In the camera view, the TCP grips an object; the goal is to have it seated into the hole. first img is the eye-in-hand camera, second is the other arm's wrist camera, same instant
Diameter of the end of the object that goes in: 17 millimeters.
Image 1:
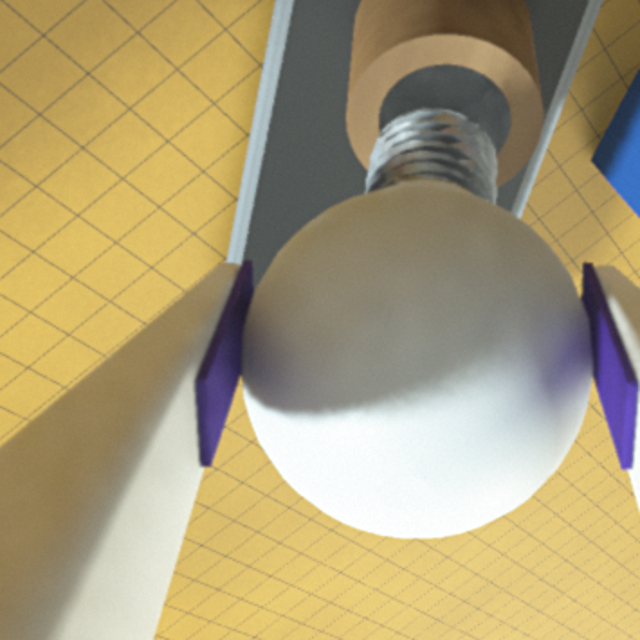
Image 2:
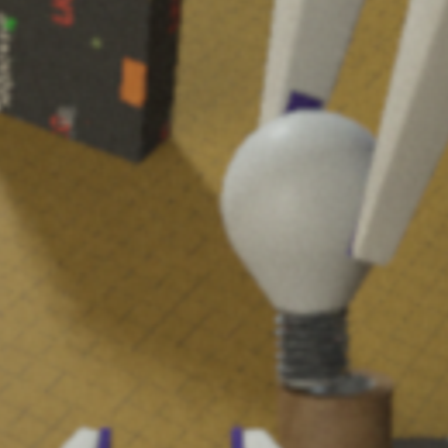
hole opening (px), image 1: x=444, y=122
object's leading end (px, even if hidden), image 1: x=433, y=158
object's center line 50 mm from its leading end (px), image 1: x=410, y=433
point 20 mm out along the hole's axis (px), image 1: x=446, y=213
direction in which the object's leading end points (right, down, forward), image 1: [0.06, -0.64, 0.77]
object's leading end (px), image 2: x=314, y=378
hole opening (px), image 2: x=335, y=382
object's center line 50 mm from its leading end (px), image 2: x=309, y=150
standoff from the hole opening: 1.6 mm
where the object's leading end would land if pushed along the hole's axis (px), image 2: x=314, y=384
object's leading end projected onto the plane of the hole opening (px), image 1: x=433, y=152
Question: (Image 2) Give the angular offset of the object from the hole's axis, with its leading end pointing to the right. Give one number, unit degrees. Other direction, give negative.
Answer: 1
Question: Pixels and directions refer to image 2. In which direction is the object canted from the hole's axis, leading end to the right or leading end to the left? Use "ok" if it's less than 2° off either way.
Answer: ok
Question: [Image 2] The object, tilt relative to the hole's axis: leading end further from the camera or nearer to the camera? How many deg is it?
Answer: nearer, 3°
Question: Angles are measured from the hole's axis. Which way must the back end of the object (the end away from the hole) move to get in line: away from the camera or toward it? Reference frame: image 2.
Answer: Toward it
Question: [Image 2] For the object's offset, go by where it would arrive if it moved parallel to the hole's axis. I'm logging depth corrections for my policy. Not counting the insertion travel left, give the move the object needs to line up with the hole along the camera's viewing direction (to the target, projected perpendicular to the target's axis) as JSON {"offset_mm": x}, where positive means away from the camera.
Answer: {"offset_mm": 1.5}
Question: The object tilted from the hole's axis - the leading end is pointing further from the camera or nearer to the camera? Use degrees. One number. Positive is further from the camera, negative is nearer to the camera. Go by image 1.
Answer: 1
